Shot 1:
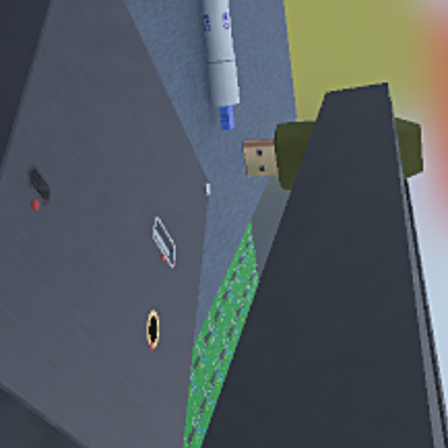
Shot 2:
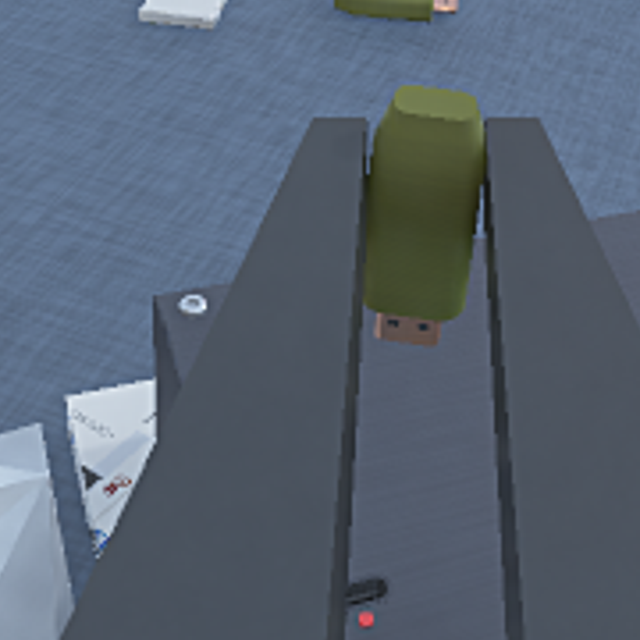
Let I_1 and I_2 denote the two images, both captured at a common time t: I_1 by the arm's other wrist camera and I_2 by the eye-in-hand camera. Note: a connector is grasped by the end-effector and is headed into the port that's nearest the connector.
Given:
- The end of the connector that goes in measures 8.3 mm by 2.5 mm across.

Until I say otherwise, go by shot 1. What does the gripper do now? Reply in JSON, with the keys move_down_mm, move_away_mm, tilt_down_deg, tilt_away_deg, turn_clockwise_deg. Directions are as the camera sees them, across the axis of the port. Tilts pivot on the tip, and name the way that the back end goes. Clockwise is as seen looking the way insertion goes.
{"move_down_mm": 1.8, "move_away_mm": -8.8, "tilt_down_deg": -1, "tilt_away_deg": 1, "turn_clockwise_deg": -27}
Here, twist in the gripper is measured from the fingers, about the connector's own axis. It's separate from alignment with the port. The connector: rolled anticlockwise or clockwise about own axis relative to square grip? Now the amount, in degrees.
6° clockwise
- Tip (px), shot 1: [245, 158]
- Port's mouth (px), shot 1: [39, 184]
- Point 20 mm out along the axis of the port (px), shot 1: [142, 176]
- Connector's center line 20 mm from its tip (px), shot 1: [343, 152]
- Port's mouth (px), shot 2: [355, 594]
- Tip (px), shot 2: [406, 337]
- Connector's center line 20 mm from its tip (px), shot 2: [422, 212]
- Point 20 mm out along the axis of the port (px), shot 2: [365, 488]
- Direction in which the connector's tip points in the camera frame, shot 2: [-0.11, 0.86, 0.50]
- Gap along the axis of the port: 38.2 mm
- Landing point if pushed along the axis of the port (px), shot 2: [384, 545]
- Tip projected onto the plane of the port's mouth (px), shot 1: [59, 174]
